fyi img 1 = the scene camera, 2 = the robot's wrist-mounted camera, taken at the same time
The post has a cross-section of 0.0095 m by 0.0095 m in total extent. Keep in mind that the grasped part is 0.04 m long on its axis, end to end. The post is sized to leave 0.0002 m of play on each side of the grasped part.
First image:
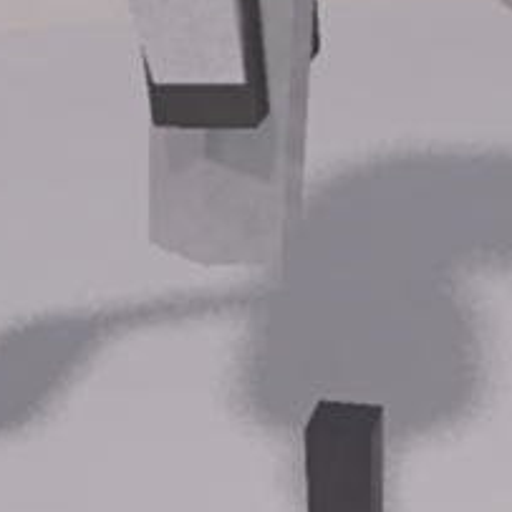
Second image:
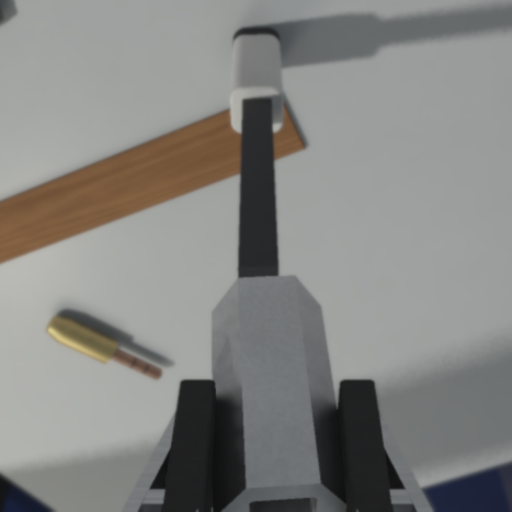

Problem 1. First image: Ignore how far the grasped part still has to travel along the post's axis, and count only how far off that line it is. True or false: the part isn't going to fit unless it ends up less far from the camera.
True

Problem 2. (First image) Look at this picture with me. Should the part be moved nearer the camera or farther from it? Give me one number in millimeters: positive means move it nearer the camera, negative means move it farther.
+6 mm

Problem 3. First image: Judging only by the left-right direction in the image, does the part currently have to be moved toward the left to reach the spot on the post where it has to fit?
No

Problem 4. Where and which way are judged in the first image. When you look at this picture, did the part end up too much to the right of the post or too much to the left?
left

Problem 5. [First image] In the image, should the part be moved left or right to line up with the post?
Right

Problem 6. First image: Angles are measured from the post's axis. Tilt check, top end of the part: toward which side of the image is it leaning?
Right

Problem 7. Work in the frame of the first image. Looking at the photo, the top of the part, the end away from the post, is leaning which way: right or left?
right

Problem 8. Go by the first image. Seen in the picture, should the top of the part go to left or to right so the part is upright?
left
